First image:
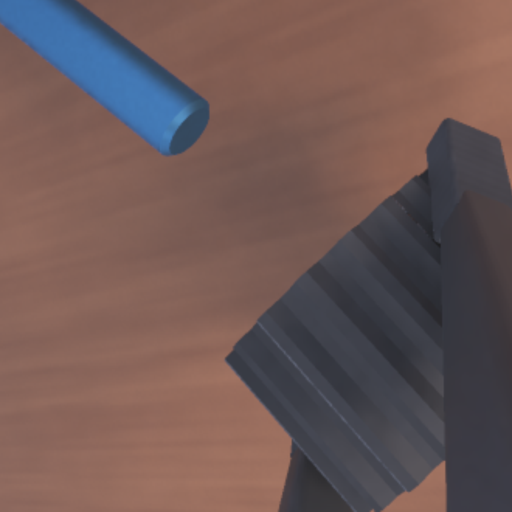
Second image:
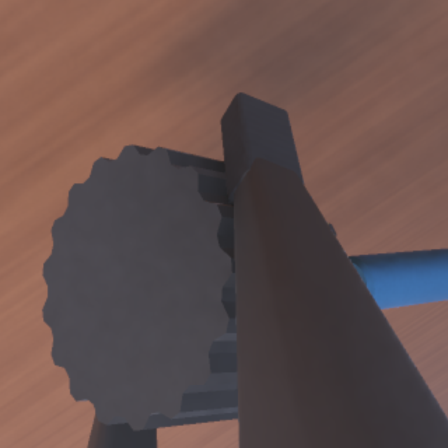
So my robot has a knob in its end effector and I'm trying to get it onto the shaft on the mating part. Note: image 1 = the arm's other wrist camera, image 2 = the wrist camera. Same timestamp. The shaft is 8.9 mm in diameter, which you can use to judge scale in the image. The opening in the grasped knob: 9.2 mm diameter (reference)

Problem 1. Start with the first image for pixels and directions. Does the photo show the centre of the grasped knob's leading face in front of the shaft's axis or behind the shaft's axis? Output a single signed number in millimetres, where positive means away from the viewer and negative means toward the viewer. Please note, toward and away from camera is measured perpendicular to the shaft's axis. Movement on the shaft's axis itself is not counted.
1

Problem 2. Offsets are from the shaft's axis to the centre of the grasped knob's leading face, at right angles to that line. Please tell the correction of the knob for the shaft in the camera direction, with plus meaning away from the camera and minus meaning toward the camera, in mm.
-1 mm

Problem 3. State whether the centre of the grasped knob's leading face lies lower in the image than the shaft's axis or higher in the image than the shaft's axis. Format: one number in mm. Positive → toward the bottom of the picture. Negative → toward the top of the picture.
2

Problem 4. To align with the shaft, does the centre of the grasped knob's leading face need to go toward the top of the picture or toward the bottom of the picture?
Up

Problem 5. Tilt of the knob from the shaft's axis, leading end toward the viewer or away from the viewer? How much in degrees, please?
Toward, 6°

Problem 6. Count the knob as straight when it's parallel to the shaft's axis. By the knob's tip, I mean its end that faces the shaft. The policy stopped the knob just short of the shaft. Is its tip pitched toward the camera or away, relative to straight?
Its tip is pitched toward the camera.
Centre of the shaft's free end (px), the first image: (189, 131)
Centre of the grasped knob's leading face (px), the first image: (329, 264)
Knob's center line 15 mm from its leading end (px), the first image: (417, 359)
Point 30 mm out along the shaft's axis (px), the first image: (376, 279)
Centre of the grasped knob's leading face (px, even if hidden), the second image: (242, 288)
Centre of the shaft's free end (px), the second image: (348, 284)
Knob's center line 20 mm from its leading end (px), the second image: (138, 281)
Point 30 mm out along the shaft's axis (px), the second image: (202, 300)
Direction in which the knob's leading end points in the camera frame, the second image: [0.74, 0.19, 0.65]
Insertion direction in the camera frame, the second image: [0.83, 0.06, 0.55]
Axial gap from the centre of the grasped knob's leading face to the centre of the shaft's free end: 24 mm
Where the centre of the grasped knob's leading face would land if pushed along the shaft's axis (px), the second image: (357, 276)
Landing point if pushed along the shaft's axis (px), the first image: (182, 146)

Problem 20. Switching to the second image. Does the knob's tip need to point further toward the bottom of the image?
No

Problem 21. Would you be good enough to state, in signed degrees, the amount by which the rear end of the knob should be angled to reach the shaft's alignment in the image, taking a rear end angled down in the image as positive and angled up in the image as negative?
+6°
